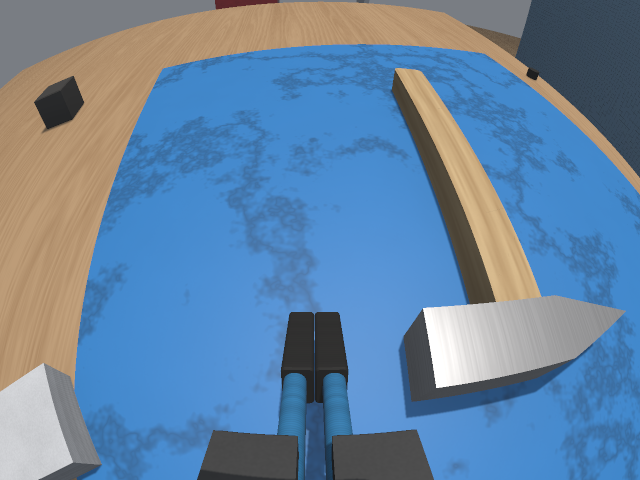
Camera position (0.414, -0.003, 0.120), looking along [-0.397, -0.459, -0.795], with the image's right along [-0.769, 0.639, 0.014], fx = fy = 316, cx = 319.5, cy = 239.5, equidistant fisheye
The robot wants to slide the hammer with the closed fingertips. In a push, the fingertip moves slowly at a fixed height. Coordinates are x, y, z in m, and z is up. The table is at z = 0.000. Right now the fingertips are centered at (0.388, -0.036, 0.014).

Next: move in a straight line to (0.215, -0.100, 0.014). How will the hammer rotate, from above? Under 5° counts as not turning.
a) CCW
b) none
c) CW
c
